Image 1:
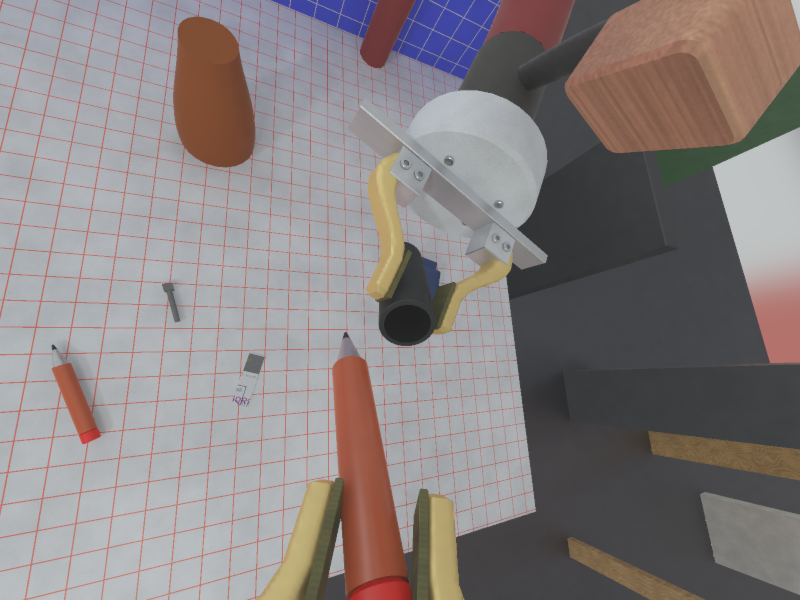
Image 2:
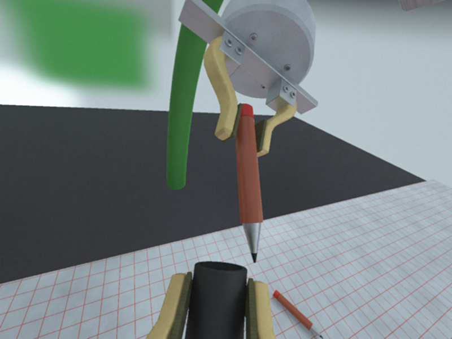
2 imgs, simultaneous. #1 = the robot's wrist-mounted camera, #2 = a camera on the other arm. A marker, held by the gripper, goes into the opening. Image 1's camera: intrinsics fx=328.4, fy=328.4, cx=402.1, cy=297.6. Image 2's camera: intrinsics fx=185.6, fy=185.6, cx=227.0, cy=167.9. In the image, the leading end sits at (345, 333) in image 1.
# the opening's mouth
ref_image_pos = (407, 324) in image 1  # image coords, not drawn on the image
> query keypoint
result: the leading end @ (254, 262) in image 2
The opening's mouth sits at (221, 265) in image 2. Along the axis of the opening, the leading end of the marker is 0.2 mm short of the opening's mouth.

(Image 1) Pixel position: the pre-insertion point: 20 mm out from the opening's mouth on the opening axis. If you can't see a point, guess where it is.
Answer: (410, 356)
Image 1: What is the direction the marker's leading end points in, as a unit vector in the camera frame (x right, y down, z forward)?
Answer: [-0.22, -0.53, 0.82]
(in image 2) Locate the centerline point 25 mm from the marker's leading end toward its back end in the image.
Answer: (251, 216)
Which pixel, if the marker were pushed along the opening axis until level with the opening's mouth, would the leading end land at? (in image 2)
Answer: (254, 263)
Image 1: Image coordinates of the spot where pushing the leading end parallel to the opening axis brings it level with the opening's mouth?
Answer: (345, 332)
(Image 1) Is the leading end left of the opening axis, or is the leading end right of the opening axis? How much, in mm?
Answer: 26 mm left
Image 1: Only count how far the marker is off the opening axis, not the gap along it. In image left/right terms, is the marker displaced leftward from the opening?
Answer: Yes
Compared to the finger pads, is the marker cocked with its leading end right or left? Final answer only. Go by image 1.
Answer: left
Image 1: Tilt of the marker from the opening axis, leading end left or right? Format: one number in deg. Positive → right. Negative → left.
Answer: -10
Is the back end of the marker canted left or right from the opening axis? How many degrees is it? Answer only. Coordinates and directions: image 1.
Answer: 10° right
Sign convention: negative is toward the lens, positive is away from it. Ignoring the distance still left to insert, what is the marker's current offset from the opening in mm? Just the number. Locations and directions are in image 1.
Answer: 5
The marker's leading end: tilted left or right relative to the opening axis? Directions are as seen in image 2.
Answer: right
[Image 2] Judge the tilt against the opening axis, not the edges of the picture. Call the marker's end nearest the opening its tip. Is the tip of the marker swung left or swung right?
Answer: It's swung right.
